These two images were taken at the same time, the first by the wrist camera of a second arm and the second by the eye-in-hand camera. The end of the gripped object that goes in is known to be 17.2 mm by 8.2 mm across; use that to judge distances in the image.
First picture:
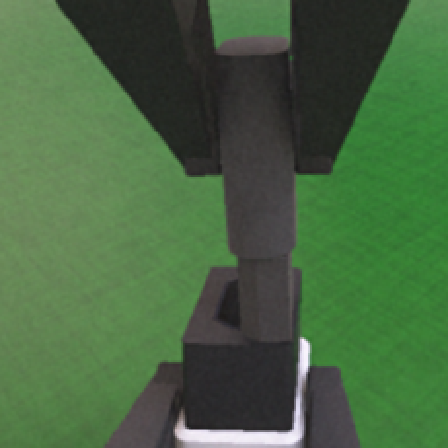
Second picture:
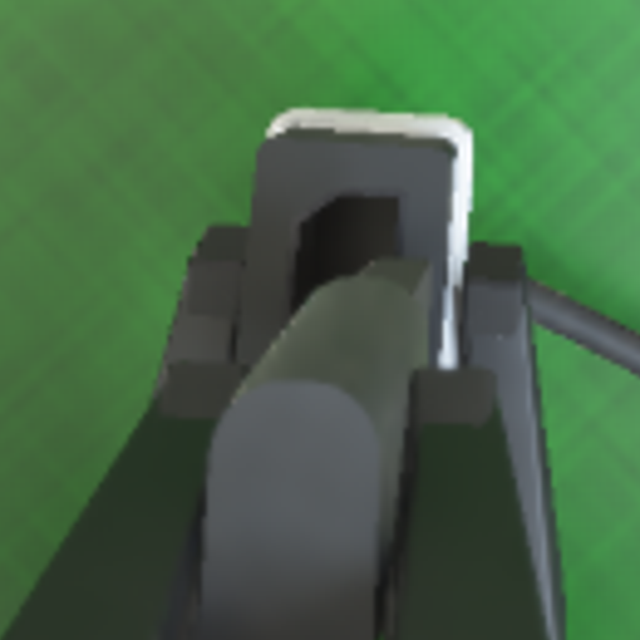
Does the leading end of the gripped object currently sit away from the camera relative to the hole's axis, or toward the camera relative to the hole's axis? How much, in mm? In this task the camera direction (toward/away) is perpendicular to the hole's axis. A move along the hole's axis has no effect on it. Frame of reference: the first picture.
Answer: Toward, 5 mm

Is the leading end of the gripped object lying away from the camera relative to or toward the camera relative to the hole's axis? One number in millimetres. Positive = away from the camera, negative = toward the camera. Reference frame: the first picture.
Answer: -5
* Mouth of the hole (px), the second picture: (341, 299)
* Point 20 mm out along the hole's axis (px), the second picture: (314, 343)
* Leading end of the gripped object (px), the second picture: (382, 359)
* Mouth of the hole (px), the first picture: (247, 300)

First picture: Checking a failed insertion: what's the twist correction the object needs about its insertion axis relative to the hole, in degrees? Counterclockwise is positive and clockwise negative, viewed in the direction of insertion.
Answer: -3°

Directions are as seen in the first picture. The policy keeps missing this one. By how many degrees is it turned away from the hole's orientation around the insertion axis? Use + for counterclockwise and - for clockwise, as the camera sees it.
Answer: 3°
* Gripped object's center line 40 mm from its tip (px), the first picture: (256, 82)

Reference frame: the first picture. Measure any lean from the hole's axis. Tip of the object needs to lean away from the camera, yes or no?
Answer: No

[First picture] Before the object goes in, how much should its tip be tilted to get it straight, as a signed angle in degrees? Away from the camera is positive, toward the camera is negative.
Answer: -2°
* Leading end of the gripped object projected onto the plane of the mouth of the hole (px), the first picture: (268, 315)
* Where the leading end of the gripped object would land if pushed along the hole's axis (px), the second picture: (382, 358)

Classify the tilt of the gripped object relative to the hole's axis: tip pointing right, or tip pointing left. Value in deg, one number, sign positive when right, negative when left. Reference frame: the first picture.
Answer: 3

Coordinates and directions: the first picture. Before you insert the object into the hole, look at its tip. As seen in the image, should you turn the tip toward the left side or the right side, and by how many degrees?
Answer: The left side, 3 degrees
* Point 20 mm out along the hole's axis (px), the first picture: (246, 193)
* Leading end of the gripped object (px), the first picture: (268, 312)
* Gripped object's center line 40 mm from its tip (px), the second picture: (306, 515)
